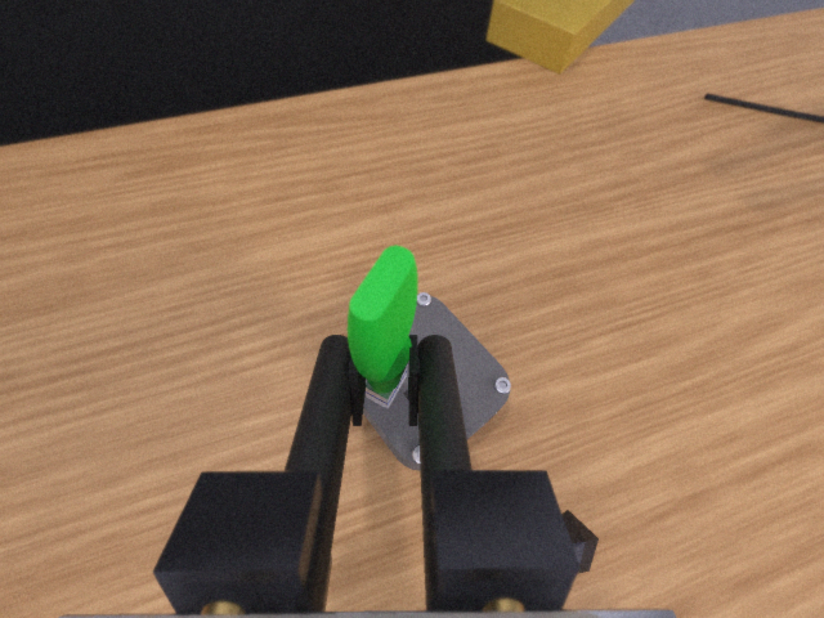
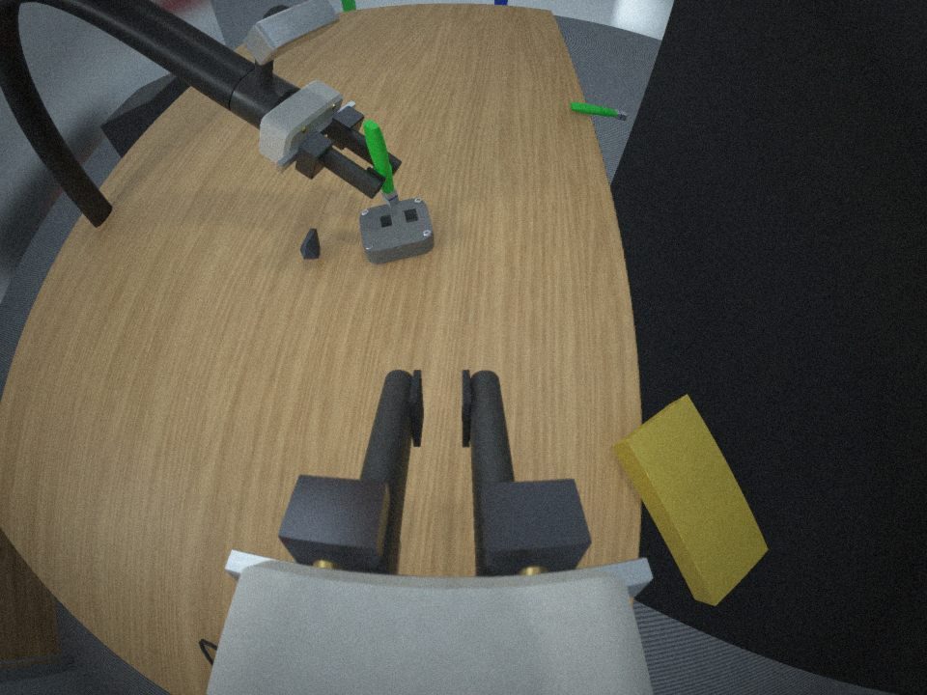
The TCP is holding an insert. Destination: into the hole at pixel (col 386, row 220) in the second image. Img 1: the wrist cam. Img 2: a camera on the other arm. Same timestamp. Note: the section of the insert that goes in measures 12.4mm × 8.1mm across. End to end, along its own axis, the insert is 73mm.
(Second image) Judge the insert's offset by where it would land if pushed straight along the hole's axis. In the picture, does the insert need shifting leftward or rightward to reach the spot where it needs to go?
It needs shifting leftward.
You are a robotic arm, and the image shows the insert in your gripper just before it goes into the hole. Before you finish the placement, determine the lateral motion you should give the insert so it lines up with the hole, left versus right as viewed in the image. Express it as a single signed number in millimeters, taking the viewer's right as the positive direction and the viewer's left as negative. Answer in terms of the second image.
-7.6 mm
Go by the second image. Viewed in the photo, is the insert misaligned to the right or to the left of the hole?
Right
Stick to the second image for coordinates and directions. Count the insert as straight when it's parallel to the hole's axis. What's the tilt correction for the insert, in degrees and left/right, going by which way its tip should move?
2° left
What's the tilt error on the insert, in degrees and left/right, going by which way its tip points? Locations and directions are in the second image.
2° right
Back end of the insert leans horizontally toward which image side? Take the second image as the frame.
Left
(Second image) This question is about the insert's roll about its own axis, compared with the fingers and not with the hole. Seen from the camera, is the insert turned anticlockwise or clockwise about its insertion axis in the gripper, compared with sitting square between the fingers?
Clockwise
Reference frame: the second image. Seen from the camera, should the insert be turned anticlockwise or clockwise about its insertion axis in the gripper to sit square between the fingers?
Anticlockwise
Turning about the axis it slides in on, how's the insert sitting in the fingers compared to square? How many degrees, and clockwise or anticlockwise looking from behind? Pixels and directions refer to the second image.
29 degrees clockwise
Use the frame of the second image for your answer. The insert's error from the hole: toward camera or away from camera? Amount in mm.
Away from camera, 11.0 mm.
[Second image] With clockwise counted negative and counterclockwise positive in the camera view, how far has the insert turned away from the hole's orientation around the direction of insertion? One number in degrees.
+23°
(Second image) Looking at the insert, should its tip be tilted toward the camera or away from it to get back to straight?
away
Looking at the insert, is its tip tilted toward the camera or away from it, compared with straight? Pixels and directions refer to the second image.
toward
